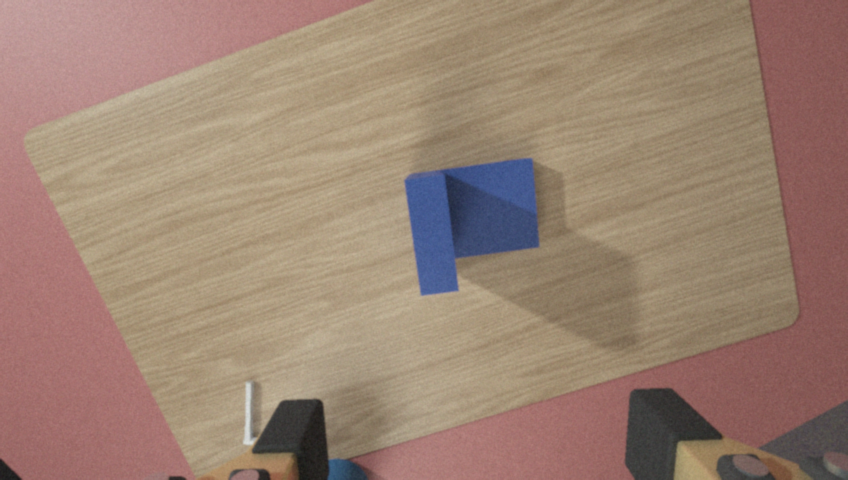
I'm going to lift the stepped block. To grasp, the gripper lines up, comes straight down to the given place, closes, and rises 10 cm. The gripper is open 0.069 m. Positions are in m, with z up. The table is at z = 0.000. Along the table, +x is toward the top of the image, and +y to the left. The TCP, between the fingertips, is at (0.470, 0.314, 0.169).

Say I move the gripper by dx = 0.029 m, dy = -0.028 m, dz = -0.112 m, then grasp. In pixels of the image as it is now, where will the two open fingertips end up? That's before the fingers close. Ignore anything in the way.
(435, 230) and (576, 226)

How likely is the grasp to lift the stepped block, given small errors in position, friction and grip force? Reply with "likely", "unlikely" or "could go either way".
unlikely
